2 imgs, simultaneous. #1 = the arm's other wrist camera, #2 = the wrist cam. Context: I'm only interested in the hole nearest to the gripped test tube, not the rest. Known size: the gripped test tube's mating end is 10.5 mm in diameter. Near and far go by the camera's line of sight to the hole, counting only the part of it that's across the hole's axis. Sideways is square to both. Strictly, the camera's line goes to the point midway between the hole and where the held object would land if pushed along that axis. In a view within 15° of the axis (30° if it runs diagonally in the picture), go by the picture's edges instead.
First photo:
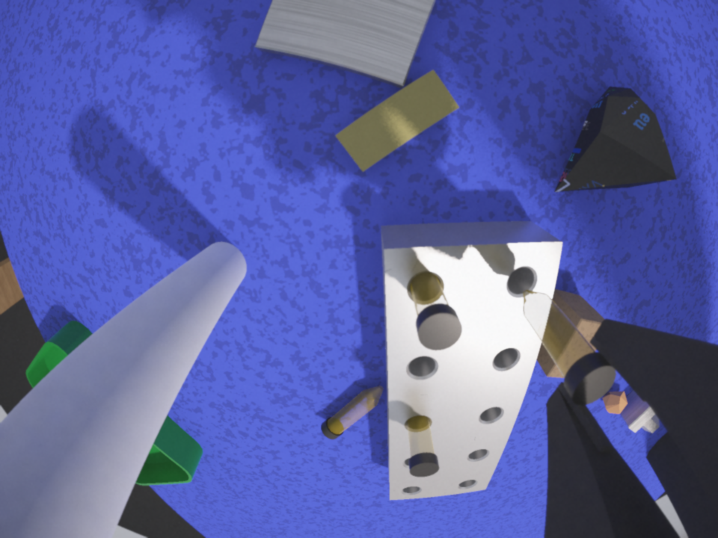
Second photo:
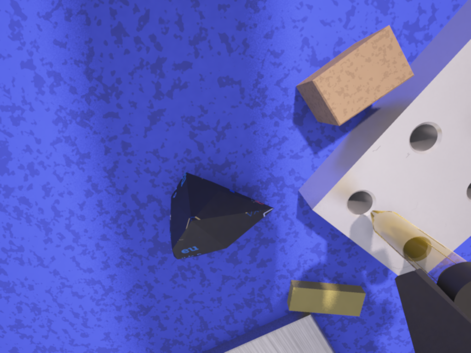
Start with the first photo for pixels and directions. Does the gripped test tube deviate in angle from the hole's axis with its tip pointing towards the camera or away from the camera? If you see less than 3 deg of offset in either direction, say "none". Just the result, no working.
none
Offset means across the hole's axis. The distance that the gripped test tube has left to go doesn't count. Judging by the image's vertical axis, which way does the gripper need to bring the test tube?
Up
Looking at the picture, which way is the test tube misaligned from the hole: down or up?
Down
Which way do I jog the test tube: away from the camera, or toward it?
away
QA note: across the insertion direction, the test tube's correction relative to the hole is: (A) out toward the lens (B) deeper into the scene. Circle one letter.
B
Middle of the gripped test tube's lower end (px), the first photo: [526, 293]
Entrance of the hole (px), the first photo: [522, 282]
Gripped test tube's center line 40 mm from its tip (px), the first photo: [582, 368]
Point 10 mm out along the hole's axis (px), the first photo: [533, 295]
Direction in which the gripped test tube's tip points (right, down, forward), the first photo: [0.05, -0.41, 0.91]
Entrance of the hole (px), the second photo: [361, 204]
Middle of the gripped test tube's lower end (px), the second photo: [373, 213]
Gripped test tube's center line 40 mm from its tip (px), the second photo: [456, 278]
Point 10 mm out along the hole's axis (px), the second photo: [372, 213]
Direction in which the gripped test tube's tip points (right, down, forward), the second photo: [-0.01, -0.29, 0.96]
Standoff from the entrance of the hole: 7.7 mm
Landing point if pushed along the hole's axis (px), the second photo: [364, 205]
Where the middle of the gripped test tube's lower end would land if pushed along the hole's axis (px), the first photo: [517, 283]
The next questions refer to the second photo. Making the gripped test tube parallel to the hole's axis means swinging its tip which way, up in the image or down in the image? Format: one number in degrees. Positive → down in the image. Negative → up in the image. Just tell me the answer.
0
